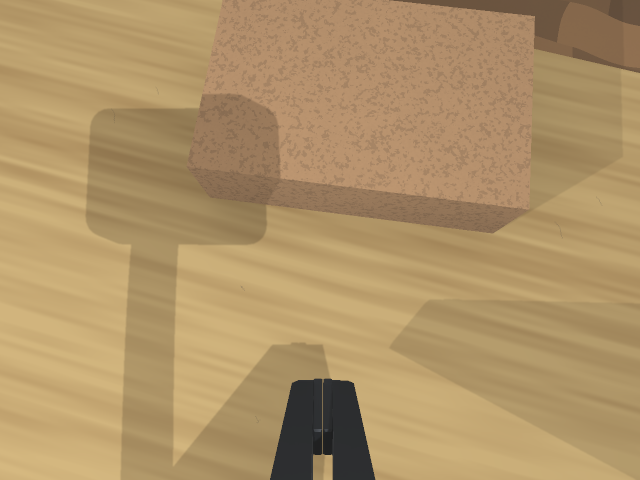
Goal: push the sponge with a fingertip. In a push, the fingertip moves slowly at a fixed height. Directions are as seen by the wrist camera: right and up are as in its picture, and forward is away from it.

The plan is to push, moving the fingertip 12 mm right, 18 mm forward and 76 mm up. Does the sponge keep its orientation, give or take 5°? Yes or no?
Yes

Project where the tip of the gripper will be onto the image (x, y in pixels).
[361, 128]

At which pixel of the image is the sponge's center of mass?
[363, 111]

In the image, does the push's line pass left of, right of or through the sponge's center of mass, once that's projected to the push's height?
Through it
